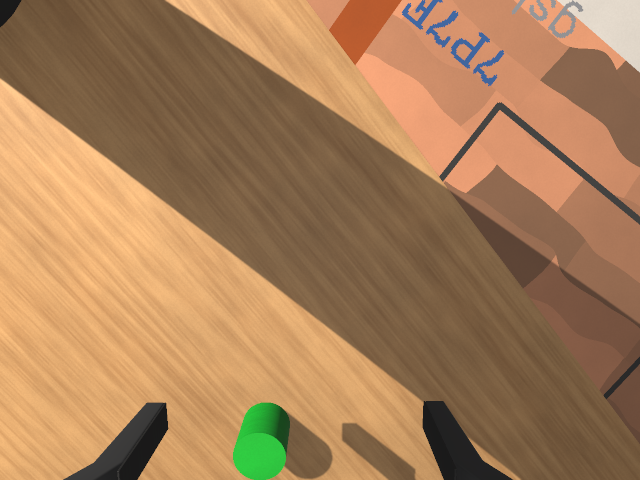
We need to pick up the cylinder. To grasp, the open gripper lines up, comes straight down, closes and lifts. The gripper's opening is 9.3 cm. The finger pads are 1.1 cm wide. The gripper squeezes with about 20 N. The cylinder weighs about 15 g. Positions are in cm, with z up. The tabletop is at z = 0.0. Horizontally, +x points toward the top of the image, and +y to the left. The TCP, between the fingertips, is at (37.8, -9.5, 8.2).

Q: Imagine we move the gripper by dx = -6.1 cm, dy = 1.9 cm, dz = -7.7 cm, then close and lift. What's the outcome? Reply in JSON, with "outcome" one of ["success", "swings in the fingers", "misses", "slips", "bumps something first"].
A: {"outcome": "success"}
